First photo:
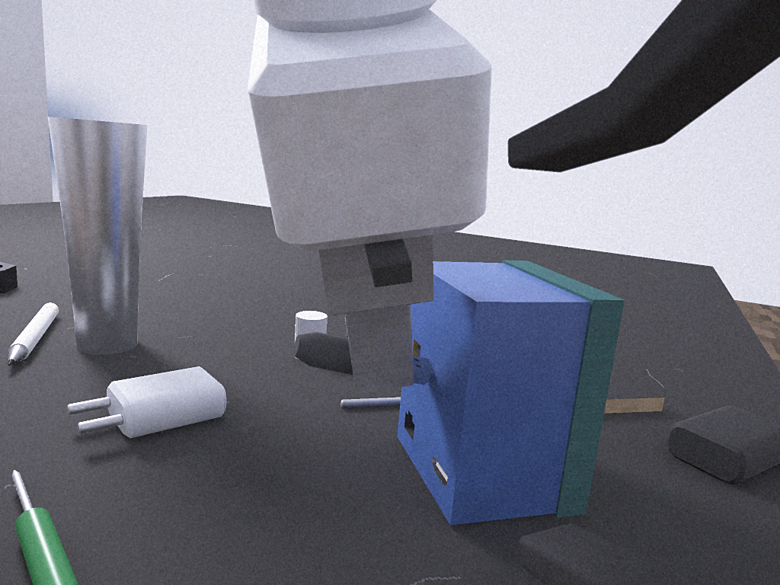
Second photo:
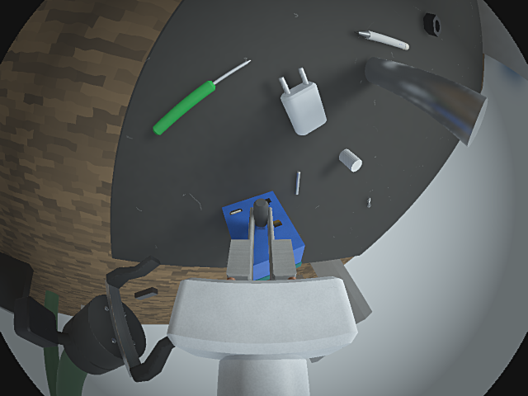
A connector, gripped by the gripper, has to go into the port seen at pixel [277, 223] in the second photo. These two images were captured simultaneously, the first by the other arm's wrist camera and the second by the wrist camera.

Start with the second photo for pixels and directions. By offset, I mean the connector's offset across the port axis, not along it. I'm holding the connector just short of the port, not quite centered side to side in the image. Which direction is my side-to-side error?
Leftward.

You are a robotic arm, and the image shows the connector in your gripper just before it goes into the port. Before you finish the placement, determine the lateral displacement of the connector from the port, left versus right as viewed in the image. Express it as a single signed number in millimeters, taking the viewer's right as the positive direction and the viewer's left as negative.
-16.7 mm

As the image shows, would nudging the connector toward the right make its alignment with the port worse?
No

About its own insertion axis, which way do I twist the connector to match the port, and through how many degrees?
Counterclockwise, through 21 degrees.

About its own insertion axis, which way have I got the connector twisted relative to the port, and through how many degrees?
Clockwise, through 21 degrees.

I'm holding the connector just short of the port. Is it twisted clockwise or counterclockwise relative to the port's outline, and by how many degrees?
Clockwise, 21 degrees.

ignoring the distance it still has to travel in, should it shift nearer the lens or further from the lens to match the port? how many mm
further from the lens, 3.0 mm

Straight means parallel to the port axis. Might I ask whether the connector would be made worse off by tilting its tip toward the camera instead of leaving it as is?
No

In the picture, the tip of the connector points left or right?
left

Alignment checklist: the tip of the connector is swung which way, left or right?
left
